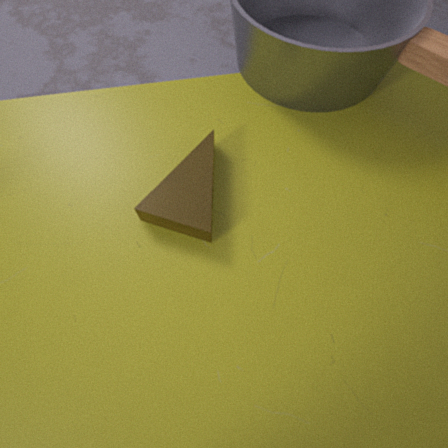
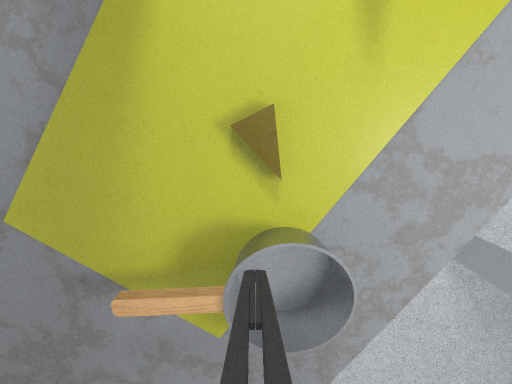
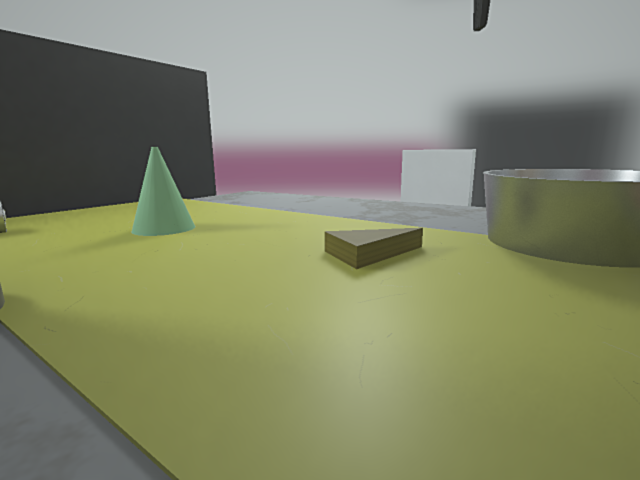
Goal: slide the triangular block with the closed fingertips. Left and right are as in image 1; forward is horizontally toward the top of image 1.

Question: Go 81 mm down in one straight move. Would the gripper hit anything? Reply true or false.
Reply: false
